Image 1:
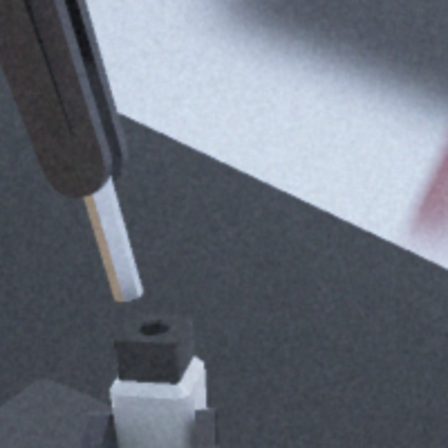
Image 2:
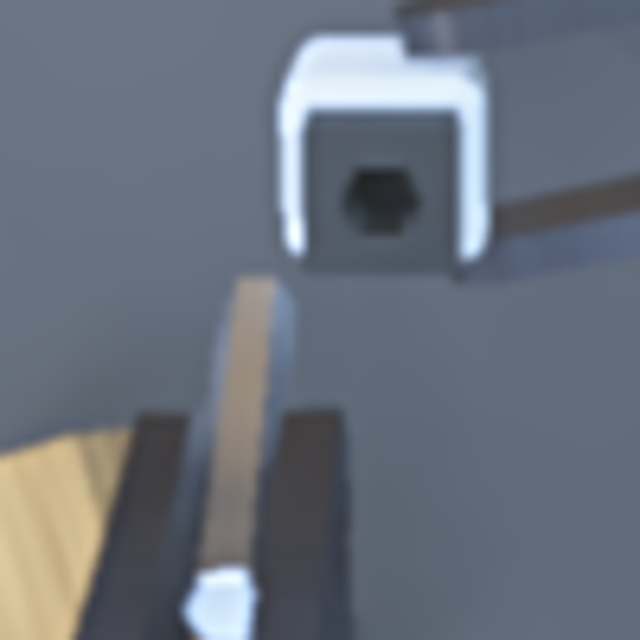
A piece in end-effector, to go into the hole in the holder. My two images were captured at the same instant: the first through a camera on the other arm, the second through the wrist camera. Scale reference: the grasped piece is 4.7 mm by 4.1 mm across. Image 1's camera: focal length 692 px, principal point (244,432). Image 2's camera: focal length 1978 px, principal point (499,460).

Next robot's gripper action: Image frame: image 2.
Swing the piece's back end 4° left and 9° towards the camera, pivoting on its tip. Shift the piece 6.3 mm right and 7.9 mm towards the camera. Then slide it straight in.

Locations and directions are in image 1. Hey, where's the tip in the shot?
(129,298)

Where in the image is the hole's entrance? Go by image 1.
(153,327)

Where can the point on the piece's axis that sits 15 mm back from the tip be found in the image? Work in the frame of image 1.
(102,204)

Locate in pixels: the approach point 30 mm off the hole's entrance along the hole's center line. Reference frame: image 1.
(132,111)

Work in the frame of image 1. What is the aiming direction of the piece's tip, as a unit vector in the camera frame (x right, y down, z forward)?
[0.19, 0.83, 0.52]

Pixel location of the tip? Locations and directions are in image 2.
(259,305)

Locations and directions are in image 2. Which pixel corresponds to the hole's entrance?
(381,203)

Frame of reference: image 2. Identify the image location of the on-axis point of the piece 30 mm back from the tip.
(230,574)

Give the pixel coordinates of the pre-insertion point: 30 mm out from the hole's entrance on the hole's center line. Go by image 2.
(362,361)

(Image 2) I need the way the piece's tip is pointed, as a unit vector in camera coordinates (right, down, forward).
[-0.05, -0.53, 0.85]

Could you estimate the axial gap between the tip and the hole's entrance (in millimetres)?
1.4 mm

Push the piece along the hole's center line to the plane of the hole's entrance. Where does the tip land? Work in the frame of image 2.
(261,298)

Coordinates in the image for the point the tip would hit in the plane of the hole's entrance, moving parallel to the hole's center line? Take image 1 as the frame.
(130,306)

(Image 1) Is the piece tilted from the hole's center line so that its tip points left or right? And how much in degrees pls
right, 9°
